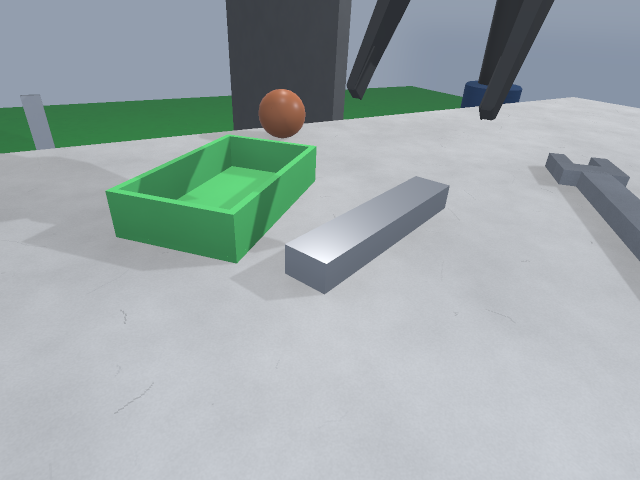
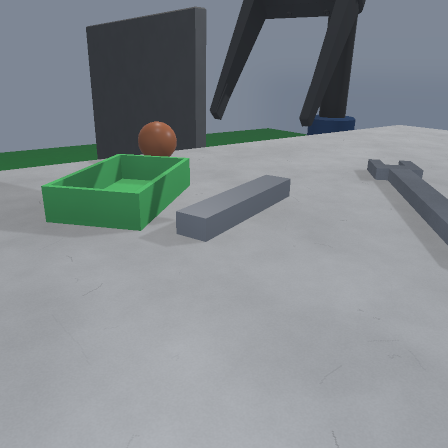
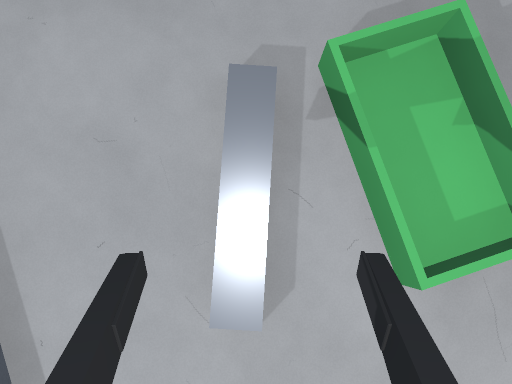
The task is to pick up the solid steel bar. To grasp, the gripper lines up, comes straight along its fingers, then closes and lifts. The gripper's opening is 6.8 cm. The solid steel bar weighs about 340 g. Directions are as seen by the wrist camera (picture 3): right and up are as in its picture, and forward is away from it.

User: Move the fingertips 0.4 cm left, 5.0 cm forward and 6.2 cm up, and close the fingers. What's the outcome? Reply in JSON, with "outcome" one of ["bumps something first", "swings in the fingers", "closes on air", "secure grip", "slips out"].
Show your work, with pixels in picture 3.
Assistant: Open fingertips: (168, 103) and (318, 104)
Their height above the table: 2.4 cm
Way in: clear.
Between the pads: nothing. They close 0.7 cm short of it.
Answer: {"outcome": "closes on air"}
